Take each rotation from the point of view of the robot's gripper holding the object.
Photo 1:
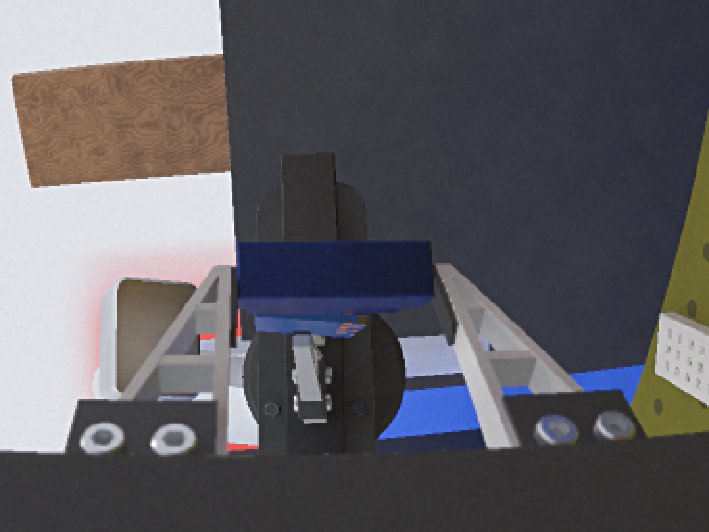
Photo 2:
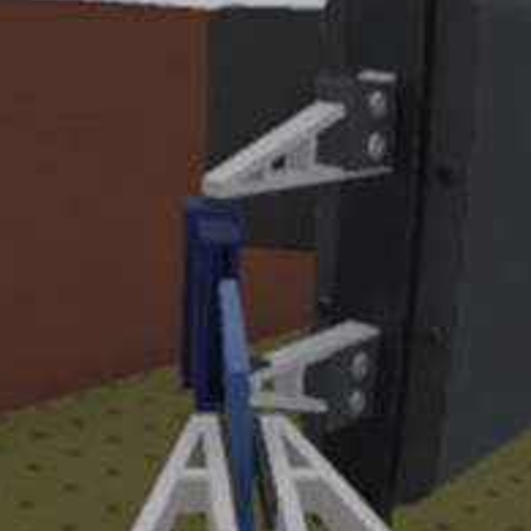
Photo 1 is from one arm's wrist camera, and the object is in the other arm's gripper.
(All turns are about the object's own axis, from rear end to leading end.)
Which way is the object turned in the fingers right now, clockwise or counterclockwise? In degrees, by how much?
Counterclockwise, 5 degrees

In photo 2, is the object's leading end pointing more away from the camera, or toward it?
Away
